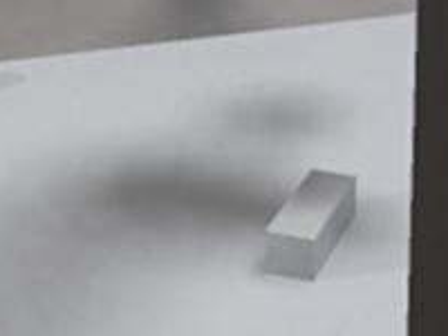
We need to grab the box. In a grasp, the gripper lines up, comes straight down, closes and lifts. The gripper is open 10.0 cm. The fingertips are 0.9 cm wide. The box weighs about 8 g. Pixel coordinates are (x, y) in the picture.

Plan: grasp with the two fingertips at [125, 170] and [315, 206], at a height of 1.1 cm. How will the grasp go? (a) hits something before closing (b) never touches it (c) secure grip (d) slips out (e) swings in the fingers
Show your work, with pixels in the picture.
Way in: a finger hits the box at [318, 183].
Answer: a
